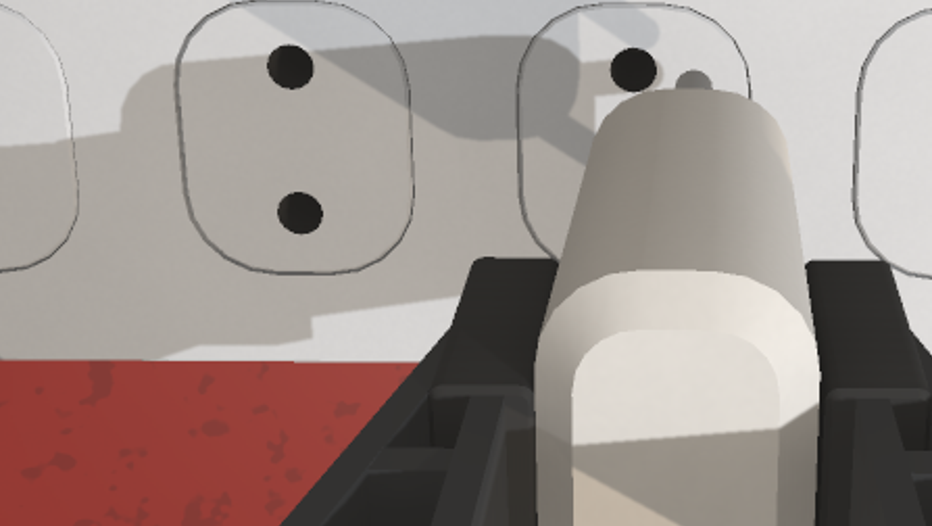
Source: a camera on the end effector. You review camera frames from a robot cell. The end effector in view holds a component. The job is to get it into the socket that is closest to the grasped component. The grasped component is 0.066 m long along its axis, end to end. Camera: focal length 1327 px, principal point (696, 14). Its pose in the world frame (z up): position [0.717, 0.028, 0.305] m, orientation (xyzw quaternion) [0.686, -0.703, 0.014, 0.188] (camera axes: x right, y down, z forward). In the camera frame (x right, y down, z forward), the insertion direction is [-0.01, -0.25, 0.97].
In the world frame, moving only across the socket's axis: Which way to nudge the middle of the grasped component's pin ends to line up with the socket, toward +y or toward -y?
+y

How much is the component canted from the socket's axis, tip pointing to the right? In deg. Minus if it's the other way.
1.3

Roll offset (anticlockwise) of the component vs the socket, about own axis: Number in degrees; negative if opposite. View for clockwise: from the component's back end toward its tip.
0.0

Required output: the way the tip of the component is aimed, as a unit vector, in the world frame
[0.00, -0.30, -0.95]

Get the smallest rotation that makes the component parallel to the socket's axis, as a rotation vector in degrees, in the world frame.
[1, 0, 0]

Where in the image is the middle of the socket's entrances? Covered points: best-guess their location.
(633, 144)

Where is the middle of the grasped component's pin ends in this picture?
(692, 163)

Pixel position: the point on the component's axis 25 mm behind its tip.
(688, 252)

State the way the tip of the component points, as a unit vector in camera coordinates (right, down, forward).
[0.02, -0.24, 0.97]

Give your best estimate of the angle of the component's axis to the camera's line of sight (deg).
20.6

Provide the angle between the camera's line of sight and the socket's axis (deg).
19.9

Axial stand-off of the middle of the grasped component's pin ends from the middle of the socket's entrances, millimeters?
7.2 mm

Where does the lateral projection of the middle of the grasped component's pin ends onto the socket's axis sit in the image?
(631, 164)

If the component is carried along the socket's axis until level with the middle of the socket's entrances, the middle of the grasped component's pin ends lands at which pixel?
(692, 142)
